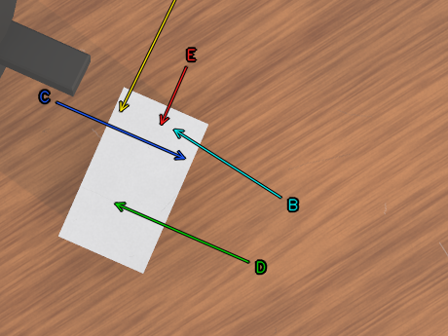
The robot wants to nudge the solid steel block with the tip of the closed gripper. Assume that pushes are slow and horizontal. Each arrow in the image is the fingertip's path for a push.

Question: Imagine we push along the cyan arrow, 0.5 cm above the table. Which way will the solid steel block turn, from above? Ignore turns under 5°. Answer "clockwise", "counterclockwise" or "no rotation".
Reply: counterclockwise
